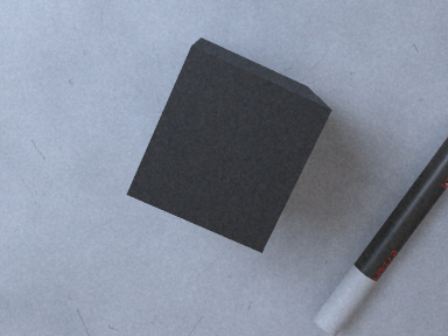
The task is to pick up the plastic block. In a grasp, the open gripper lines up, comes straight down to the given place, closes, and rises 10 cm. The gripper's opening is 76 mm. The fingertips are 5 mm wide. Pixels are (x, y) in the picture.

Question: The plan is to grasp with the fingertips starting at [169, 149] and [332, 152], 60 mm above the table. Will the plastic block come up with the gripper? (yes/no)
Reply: no
